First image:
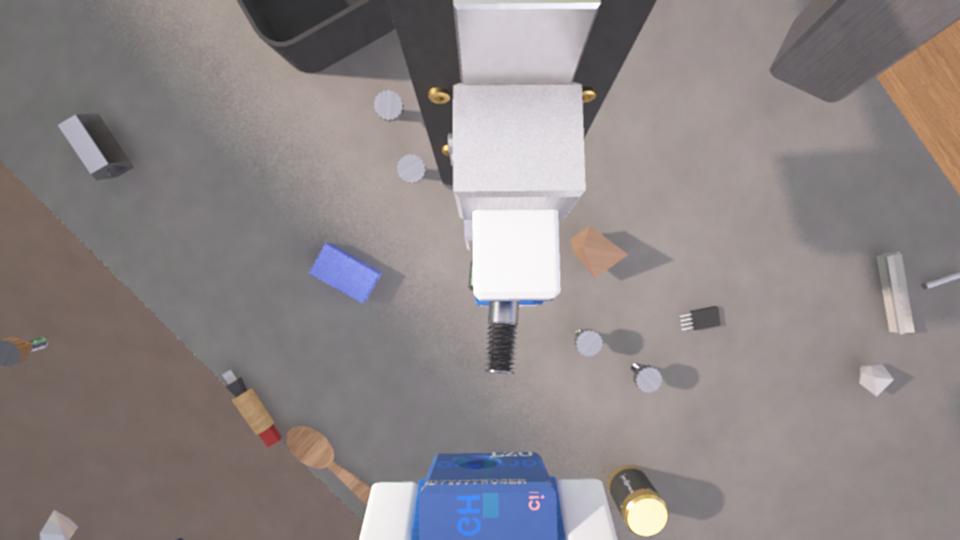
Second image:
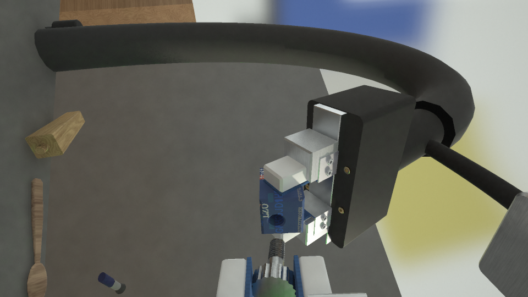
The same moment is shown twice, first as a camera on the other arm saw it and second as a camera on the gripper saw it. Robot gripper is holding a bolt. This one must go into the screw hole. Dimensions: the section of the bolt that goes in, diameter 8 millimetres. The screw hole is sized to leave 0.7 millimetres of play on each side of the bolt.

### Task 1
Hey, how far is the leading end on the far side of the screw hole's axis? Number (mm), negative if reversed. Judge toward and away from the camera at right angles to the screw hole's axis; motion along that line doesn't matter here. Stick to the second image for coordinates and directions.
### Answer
-5.6

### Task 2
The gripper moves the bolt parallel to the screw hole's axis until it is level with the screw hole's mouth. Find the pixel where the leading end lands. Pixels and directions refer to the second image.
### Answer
[275, 214]

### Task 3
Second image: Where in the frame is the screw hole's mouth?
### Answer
[276, 221]

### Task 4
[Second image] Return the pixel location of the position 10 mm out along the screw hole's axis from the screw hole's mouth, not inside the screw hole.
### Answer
[277, 234]

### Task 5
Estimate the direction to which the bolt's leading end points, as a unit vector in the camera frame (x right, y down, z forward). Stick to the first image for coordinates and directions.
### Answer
[-0.07, 0.97, -0.23]

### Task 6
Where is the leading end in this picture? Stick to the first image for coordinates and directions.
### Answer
[499, 373]

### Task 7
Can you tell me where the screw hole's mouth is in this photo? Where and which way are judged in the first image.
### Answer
[478, 461]

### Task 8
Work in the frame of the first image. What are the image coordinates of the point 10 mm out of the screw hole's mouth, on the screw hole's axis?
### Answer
[477, 419]

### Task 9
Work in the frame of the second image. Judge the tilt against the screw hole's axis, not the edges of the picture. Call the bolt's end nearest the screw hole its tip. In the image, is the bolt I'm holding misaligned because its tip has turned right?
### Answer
Yes

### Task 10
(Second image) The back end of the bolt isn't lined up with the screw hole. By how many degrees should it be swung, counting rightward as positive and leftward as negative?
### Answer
+6°

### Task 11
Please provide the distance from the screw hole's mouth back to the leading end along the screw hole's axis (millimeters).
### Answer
21.1

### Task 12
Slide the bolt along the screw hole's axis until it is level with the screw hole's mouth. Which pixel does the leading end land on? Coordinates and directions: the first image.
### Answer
[500, 461]

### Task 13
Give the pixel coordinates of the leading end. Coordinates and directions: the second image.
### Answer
[277, 243]

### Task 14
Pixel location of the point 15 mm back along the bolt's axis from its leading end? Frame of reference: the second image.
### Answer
[275, 267]

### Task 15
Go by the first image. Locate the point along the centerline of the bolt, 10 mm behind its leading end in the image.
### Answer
[502, 333]

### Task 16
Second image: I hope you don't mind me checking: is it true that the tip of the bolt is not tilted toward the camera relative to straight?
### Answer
Yes

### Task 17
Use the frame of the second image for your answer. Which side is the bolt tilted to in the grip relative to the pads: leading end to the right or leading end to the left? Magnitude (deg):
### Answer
7° right
